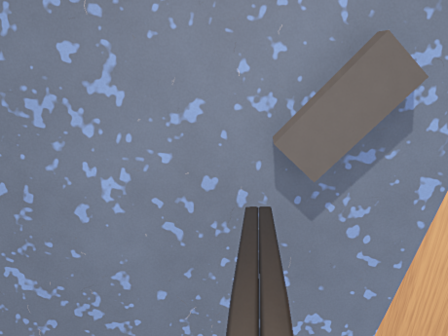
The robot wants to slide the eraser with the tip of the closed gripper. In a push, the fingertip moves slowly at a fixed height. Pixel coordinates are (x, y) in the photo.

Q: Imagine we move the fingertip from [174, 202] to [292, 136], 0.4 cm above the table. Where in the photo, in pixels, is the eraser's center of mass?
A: [345, 108]

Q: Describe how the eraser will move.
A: It slides along with almost no turn.
